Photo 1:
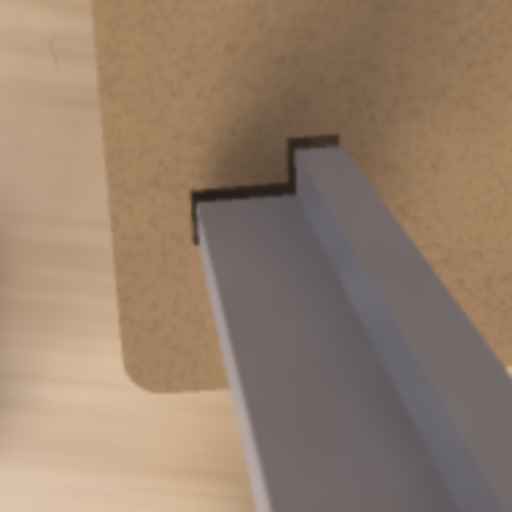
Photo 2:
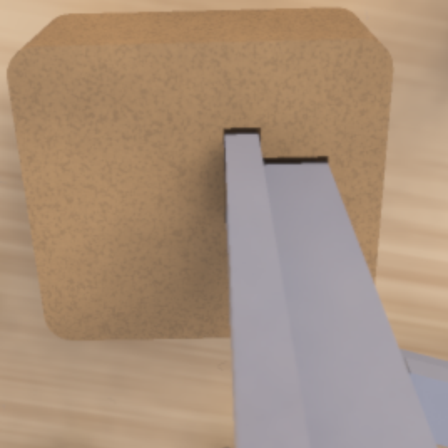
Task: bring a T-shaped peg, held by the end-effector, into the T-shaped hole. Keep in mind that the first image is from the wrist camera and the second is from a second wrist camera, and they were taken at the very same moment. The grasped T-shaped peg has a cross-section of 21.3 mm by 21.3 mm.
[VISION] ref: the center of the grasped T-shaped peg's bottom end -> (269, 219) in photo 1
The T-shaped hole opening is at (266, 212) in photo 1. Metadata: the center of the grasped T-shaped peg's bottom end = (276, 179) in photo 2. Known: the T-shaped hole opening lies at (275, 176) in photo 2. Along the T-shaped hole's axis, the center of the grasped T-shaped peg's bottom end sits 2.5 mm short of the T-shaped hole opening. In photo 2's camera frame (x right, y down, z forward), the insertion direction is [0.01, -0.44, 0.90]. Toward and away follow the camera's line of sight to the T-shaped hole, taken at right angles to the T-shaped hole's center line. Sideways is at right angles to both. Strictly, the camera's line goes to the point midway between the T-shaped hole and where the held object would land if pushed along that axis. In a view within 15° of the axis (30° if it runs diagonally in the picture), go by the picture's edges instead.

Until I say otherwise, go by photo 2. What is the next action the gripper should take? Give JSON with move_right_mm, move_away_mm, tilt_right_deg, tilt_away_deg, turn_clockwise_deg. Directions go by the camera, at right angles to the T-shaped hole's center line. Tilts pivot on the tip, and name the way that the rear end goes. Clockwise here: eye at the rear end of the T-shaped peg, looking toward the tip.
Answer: {"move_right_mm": 0.1, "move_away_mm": 0.4, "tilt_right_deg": 0, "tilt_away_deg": 0, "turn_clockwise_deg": 0}
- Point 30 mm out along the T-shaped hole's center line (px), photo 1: (300, 289)
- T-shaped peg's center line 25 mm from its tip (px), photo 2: (287, 234)
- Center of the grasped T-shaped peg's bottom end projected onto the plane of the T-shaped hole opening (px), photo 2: (275, 174)
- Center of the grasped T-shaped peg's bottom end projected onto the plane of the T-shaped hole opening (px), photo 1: (267, 214)
